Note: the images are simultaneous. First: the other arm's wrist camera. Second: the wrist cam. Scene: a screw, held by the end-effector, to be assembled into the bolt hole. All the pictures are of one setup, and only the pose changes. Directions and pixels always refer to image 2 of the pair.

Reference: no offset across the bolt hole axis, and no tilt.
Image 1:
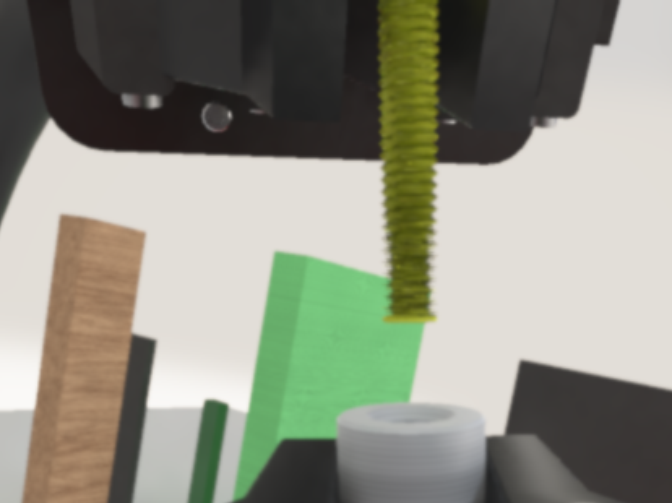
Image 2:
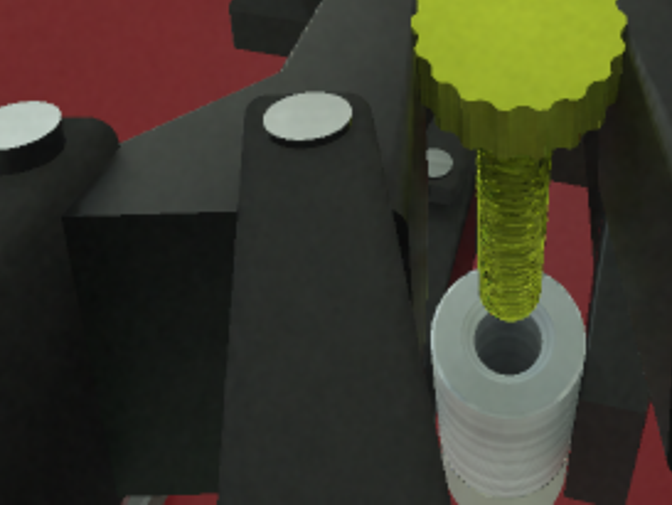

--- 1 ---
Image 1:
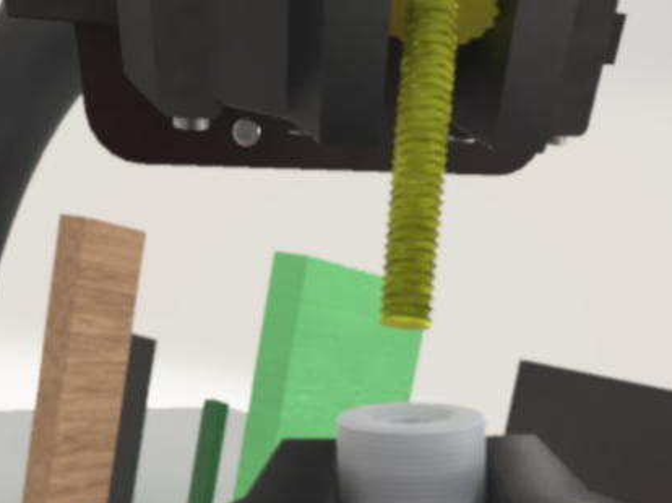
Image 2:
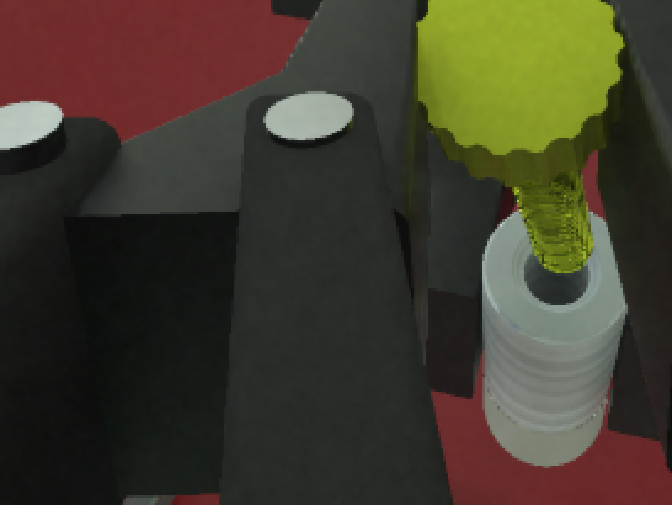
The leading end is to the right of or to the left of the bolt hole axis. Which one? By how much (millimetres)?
right, 0.4 mm

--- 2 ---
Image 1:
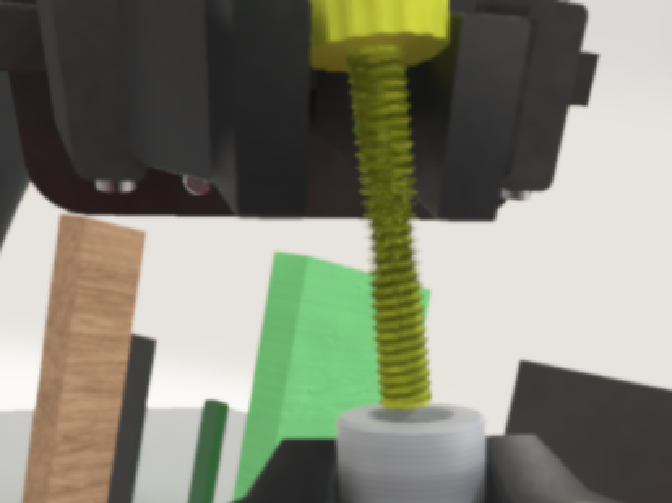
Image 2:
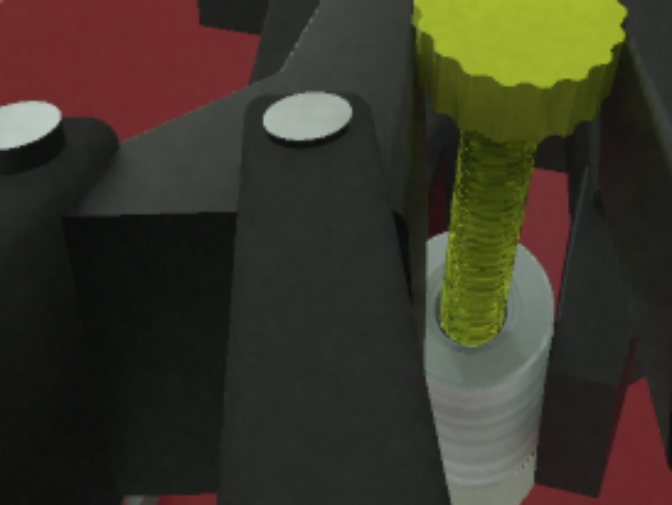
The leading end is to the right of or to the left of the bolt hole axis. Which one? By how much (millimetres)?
left, 0.1 mm
